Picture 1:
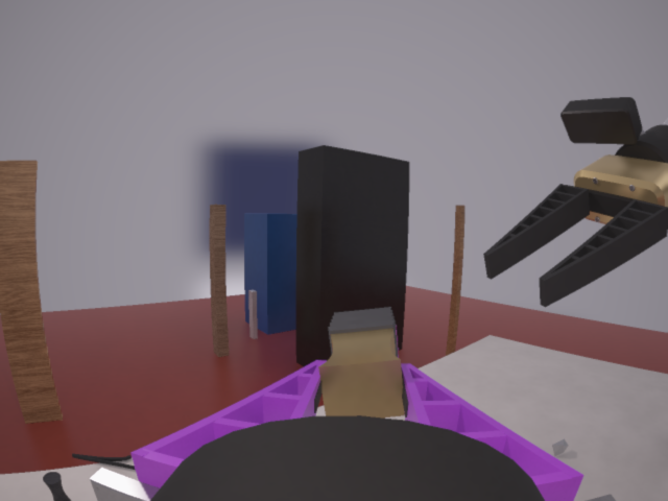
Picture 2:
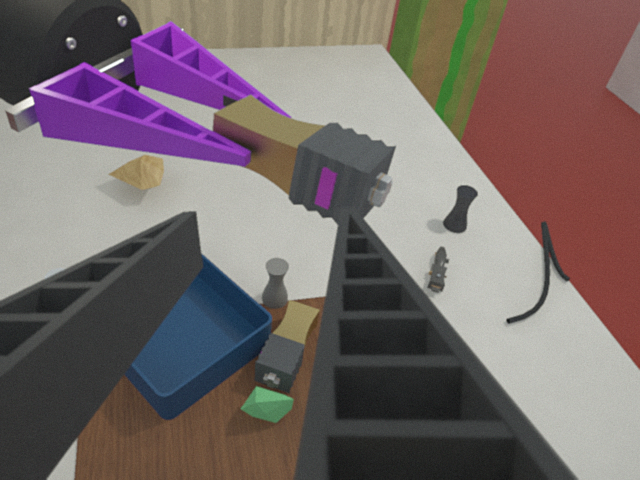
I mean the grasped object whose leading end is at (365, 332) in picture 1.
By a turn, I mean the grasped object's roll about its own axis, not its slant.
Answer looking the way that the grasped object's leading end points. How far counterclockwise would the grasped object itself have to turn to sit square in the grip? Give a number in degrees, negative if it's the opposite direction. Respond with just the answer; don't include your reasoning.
-8

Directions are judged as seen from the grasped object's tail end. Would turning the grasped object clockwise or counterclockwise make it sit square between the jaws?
Clockwise

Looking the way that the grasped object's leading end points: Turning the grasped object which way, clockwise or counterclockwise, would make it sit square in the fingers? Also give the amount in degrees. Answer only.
Clockwise, 8°

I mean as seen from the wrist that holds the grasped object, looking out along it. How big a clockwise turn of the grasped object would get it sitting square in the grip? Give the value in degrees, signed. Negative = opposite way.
8
